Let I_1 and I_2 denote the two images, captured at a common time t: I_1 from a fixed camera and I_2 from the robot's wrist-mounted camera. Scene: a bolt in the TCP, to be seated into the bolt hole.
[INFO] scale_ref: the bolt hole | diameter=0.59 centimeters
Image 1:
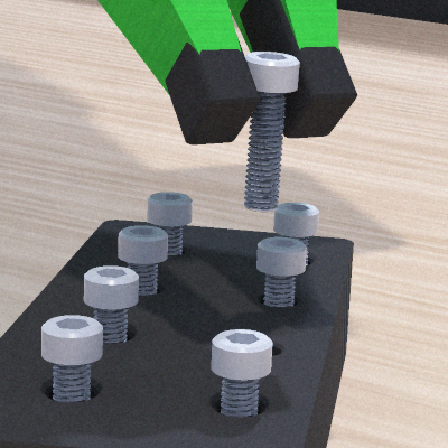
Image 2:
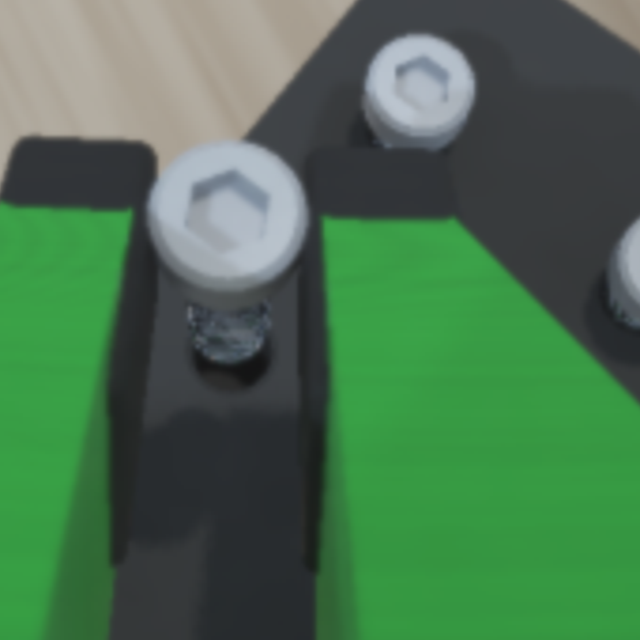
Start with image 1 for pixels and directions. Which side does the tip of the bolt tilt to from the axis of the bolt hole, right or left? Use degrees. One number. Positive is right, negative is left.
-1.3
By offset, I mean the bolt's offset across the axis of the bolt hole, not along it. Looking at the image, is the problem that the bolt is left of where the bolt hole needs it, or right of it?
It's left of it.
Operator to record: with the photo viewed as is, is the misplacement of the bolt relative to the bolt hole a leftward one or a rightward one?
Leftward
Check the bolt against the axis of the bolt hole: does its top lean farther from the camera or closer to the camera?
closer
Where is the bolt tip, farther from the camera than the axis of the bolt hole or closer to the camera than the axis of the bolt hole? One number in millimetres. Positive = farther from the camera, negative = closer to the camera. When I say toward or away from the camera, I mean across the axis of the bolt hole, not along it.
2.2
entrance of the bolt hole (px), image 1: (261, 348)
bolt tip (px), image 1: (260, 207)
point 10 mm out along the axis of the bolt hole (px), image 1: (264, 282)
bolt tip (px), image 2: (228, 323)
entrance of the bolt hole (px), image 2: (232, 350)
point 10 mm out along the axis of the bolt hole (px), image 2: (231, 321)
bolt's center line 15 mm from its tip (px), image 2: (227, 251)
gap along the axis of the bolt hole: 20.5 mm
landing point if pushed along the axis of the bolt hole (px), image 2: (229, 382)
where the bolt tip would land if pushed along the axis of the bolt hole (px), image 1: (254, 342)
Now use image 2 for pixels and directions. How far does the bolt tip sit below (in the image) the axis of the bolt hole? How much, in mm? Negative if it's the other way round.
2.4
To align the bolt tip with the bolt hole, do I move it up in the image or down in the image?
up
